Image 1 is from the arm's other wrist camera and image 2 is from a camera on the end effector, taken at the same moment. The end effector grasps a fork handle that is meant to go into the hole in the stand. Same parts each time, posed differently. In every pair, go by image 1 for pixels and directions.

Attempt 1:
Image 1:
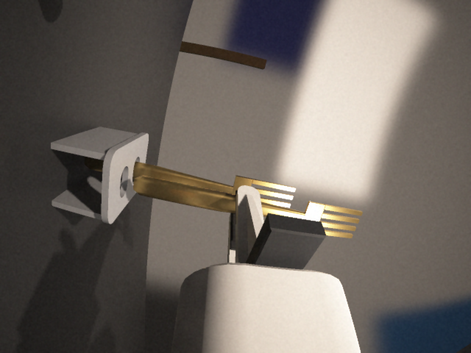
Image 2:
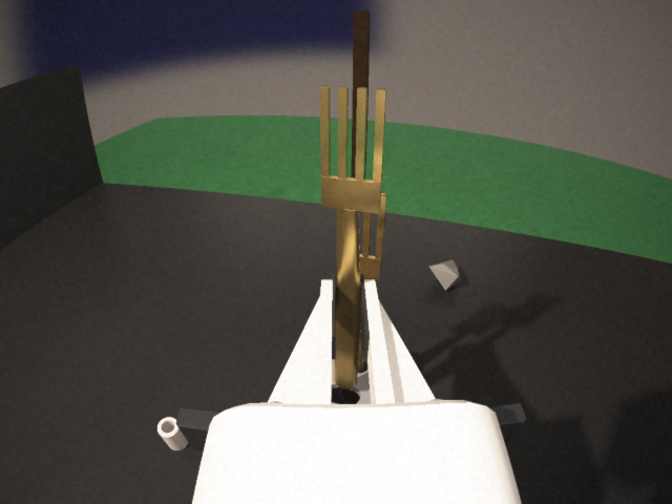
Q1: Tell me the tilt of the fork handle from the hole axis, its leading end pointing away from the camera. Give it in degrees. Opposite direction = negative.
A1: 0
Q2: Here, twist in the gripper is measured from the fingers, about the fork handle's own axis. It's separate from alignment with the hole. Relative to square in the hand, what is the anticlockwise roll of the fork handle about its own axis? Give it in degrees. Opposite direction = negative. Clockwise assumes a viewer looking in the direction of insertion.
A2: -16

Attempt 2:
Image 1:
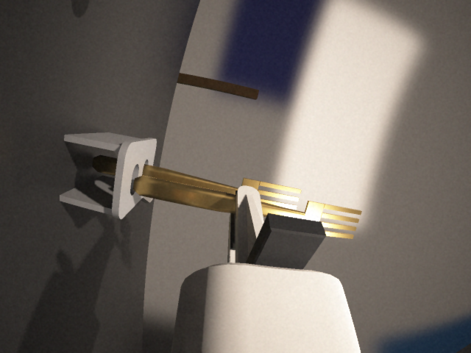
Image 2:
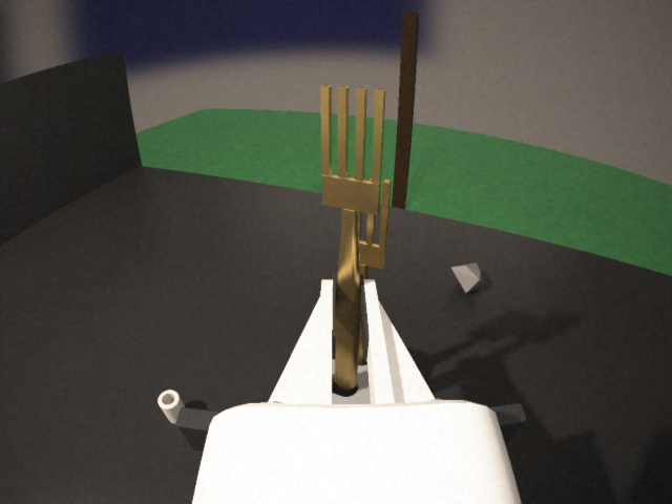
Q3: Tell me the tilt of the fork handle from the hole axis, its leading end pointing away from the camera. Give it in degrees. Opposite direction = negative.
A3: 0
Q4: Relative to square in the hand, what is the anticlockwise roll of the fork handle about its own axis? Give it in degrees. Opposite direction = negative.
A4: -24
